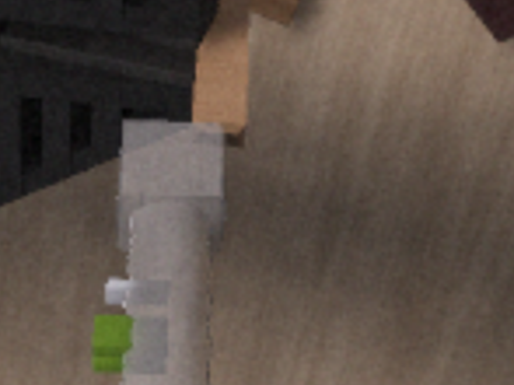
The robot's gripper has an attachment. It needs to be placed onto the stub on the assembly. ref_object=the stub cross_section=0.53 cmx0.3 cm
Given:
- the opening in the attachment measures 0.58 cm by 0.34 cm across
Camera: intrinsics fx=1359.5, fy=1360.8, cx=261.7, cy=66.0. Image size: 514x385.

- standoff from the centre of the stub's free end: 0.6 mm
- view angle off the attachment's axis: 42 deg
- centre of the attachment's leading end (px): (173, 148)
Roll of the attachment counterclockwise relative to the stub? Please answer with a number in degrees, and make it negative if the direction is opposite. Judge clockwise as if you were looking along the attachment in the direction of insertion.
0
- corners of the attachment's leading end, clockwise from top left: (123, 117), (225, 121), (220, 178), (122, 174)
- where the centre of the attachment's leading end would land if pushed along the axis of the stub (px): (173, 144)
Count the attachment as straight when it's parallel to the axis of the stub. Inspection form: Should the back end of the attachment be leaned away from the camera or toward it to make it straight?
The back end should be leaned 4° toward the camera.
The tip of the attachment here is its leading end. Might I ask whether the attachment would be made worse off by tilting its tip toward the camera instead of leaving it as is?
Yes
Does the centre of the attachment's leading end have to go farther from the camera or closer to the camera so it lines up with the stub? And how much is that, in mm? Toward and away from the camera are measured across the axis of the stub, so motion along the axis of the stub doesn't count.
1.1 mm closer
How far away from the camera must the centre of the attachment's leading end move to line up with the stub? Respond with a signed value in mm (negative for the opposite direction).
-1.1
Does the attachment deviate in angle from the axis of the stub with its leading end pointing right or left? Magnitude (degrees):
3 deg left
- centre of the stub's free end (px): (217, 139)
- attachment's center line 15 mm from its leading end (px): (169, 261)
